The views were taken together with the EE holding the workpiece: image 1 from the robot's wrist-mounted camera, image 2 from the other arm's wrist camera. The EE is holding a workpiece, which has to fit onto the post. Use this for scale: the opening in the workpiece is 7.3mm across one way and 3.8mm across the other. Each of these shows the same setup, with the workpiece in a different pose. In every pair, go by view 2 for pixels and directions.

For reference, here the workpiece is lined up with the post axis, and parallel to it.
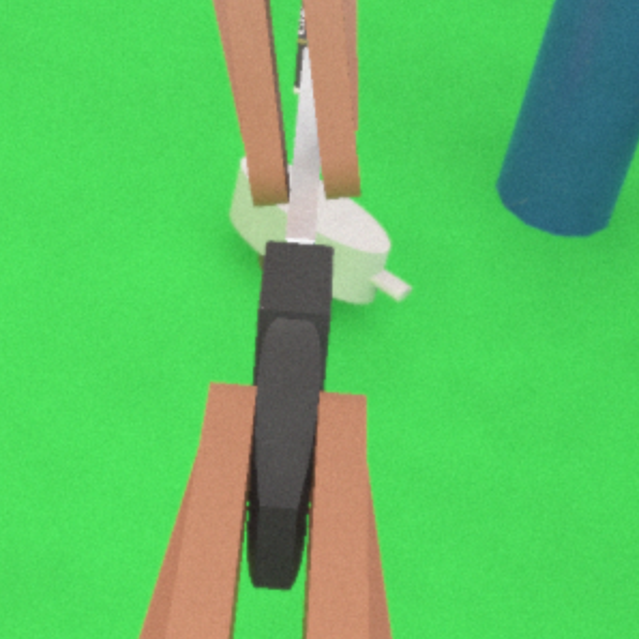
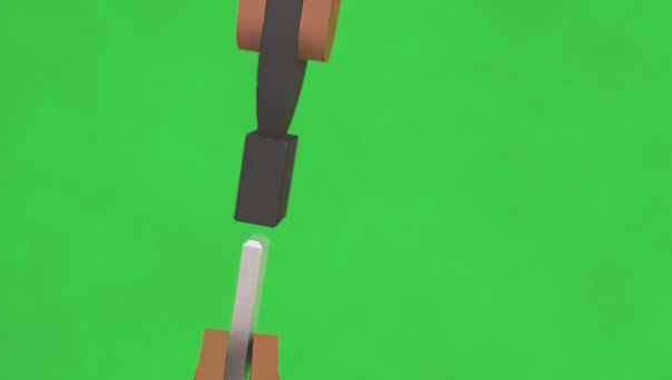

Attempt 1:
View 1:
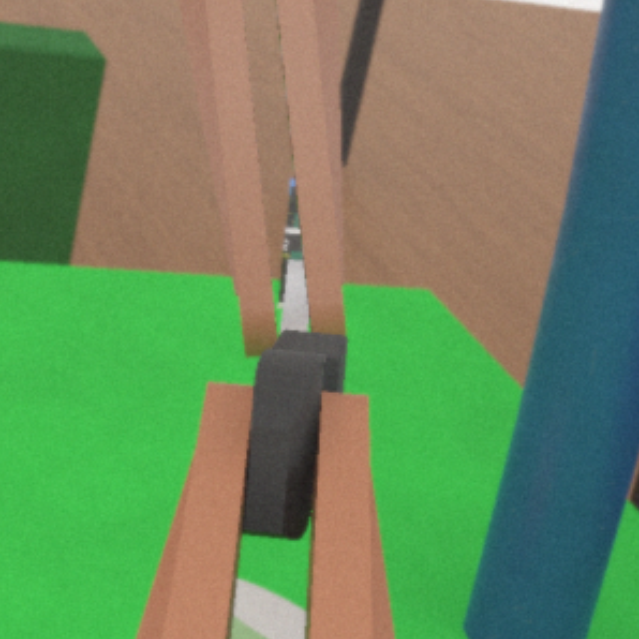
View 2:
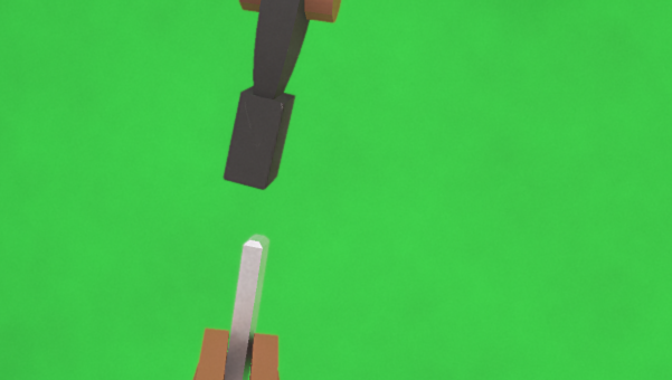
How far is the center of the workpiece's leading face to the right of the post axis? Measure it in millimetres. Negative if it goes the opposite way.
-2.6
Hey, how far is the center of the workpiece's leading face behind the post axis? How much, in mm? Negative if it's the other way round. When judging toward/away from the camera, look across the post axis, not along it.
-2.0
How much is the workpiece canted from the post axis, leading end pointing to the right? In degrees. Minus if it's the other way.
-4
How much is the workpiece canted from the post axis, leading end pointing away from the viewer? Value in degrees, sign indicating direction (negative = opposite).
+4
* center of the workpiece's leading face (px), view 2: (250, 178)
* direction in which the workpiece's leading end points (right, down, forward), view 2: [-0.20, 0.92, 0.34]
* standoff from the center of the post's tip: 10.4 mm
